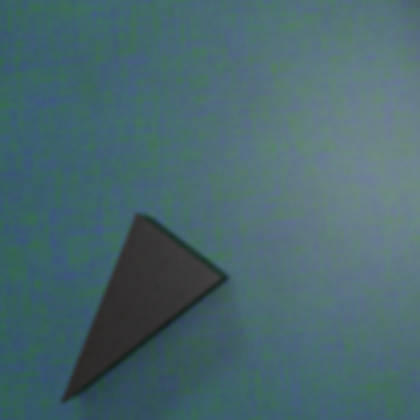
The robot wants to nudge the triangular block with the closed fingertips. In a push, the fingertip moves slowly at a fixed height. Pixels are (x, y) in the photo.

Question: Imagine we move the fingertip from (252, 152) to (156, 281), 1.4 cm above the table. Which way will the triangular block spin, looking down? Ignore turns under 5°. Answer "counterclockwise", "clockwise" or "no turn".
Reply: no turn

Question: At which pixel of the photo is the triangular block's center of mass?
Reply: (147, 296)

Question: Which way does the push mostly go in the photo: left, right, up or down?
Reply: down
